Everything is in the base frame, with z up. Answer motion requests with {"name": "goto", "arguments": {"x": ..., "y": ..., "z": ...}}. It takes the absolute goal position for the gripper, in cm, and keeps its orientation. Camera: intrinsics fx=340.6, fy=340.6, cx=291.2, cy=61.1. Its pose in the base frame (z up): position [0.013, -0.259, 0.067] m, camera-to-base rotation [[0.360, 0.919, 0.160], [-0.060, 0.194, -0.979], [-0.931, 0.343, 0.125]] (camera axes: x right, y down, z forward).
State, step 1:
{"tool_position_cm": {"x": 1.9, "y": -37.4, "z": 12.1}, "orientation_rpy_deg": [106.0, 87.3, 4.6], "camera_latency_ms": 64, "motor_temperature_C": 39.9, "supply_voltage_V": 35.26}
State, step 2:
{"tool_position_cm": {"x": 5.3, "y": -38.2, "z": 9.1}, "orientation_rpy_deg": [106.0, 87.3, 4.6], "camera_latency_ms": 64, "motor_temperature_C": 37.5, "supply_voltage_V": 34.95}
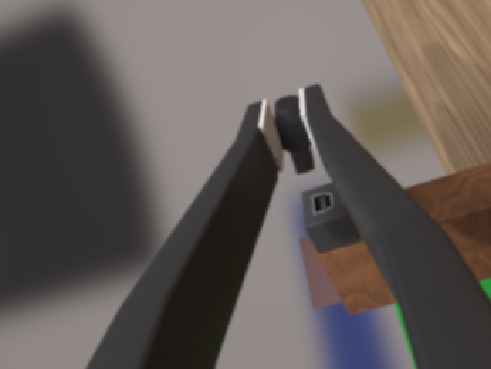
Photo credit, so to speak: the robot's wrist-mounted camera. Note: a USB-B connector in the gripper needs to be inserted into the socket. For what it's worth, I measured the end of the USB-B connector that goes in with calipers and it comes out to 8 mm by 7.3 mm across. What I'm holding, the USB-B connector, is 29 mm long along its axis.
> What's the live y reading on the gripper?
-38.2

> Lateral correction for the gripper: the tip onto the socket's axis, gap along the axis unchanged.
{"name": "goto", "arguments": {"x": 5.3, "y": -38.1, "z": 9.1}}

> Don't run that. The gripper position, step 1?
{"x": 1.9, "y": -37.4, "z": 12.1}
